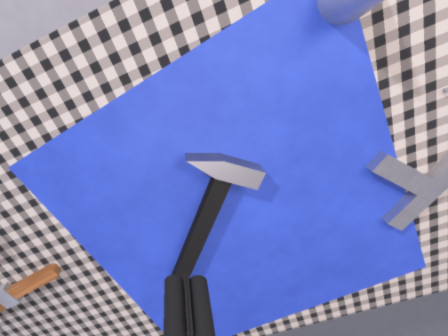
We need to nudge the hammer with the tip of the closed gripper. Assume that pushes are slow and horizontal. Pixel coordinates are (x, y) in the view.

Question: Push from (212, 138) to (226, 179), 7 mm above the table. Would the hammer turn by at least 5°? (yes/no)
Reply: no
